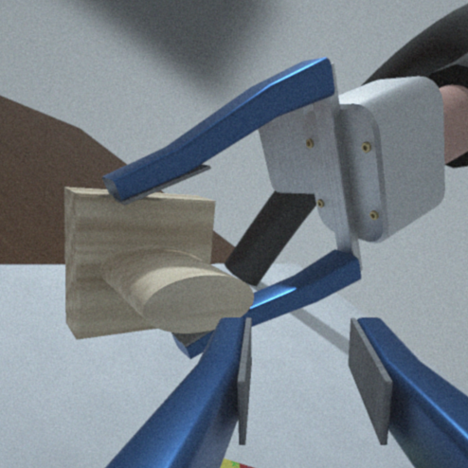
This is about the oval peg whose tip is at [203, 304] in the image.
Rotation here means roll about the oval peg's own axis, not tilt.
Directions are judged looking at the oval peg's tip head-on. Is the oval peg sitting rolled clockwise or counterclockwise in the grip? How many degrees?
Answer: 25 degrees clockwise

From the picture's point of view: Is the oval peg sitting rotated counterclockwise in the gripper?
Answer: No

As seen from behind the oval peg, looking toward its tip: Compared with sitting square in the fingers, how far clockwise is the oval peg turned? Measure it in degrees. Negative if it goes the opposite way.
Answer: -25

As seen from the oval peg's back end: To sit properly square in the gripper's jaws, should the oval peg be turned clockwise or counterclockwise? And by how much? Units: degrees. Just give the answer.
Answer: 25 degrees clockwise
